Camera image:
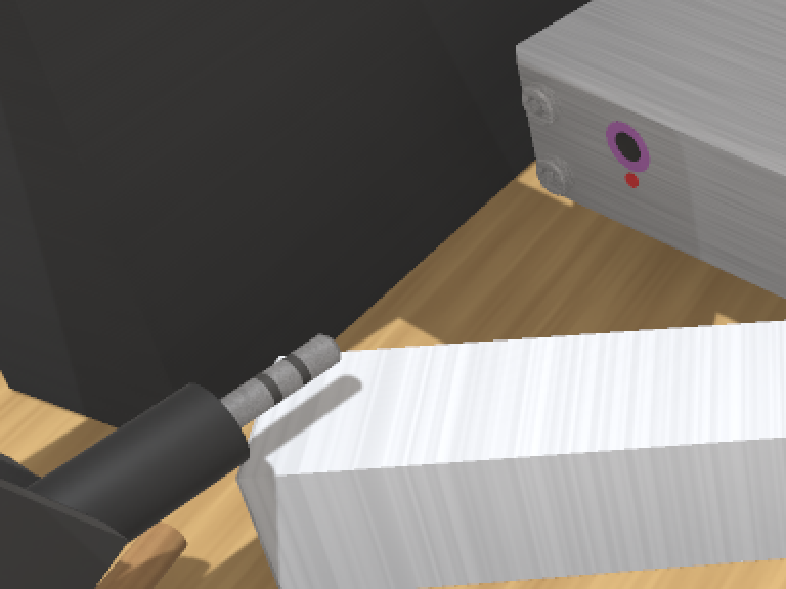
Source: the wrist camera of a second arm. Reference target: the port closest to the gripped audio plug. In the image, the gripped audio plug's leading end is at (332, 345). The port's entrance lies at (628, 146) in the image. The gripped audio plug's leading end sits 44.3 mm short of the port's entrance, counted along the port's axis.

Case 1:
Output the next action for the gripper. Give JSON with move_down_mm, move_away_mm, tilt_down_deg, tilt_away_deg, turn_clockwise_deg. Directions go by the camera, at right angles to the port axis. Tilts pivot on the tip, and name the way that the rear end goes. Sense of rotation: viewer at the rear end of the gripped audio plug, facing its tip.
{"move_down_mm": 0.2, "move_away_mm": 0.2, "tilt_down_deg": 1, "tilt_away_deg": 0, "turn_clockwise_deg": 0}
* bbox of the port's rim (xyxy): [615, 131, 640, 161]
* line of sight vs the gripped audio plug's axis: 67 degrees
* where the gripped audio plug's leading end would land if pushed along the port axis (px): (627, 145)
